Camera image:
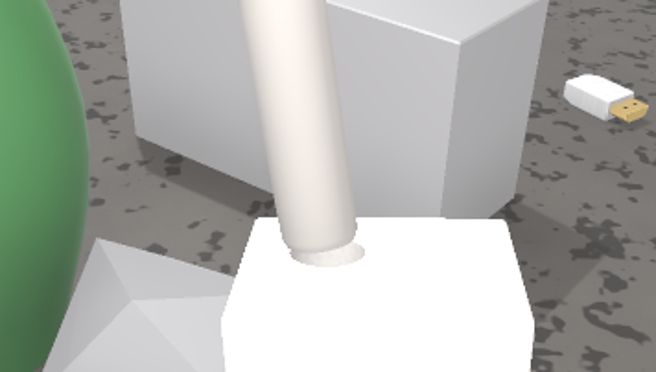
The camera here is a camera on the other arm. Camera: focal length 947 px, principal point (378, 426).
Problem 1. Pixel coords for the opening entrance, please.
(327, 252)

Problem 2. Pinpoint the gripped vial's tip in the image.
(320, 240)

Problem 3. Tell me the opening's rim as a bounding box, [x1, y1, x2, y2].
[289, 238, 365, 267]

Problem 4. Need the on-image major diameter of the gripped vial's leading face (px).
69 px

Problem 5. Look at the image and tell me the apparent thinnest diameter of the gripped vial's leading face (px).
23 px

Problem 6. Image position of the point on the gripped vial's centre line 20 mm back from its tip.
(289, 43)

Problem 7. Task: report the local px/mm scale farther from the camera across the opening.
3.2

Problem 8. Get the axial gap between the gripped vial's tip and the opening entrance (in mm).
5.2 mm

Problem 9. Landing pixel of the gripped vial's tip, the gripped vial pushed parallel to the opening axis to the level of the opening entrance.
(322, 284)

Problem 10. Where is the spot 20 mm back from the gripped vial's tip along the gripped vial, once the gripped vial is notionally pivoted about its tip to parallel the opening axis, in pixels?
(315, 43)

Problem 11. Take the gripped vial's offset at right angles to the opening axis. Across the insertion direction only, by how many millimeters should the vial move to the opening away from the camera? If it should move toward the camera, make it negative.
+9.3 mm

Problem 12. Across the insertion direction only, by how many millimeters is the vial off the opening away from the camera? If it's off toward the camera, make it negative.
-9.3 mm

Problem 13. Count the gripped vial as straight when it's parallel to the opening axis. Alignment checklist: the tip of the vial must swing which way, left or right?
left

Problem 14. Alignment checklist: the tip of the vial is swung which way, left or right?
right

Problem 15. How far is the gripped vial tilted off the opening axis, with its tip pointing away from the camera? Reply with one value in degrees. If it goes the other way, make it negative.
-2.1
